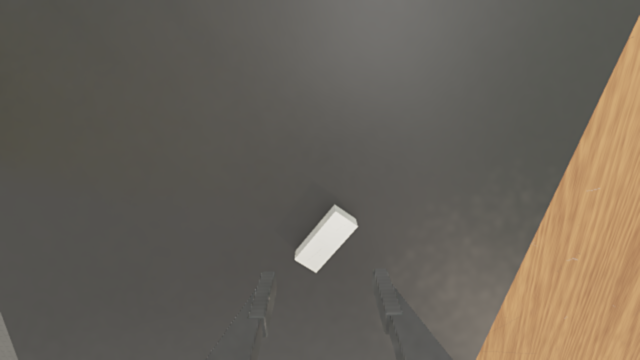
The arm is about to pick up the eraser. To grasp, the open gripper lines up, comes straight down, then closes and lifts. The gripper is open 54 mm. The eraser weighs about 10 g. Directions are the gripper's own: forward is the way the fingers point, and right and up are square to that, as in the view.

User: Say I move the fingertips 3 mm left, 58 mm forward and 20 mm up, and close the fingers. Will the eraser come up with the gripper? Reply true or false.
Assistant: false
